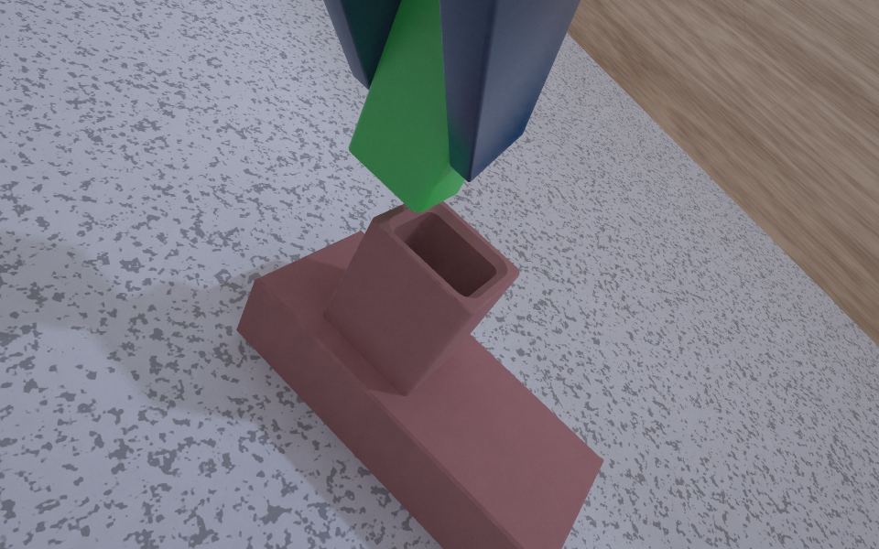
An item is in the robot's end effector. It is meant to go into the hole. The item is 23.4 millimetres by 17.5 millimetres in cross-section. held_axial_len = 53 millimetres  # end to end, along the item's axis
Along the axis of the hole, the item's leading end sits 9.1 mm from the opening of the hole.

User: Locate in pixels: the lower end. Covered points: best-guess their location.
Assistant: (404, 171)
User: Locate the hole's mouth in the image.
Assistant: (450, 246)
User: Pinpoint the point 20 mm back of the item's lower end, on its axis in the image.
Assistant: (437, 99)
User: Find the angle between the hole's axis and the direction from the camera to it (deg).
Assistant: 55.0°
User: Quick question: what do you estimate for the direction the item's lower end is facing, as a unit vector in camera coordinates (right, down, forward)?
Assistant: [-0.40, 0.61, 0.68]
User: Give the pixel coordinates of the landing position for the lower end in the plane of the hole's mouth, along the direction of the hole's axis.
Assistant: (389, 199)
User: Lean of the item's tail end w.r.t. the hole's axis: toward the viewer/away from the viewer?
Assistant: toward
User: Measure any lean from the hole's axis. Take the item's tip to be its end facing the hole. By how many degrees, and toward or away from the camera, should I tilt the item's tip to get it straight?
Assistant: 5.0 degrees, toward the camera.
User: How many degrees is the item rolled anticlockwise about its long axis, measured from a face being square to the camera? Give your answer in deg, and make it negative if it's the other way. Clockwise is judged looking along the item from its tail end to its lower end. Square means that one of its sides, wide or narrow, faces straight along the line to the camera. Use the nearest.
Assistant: -27.1
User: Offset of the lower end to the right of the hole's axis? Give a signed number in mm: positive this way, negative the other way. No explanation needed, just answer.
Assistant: -19
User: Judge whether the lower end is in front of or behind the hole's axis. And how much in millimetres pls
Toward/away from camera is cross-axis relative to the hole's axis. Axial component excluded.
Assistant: behind, 3 mm
